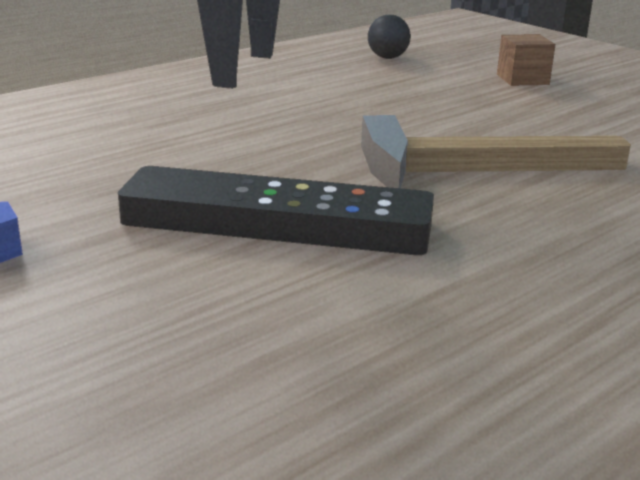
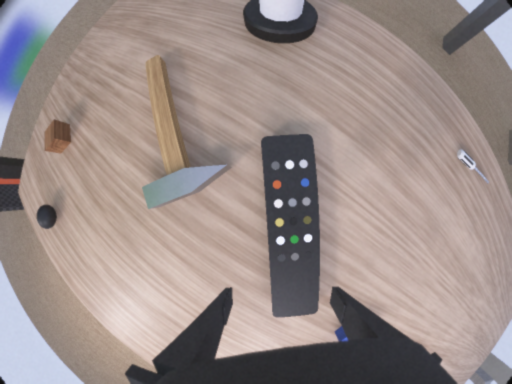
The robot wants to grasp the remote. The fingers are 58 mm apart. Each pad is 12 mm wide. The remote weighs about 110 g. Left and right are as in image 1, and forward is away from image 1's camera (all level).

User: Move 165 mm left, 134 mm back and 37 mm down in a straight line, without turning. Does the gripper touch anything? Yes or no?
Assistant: No
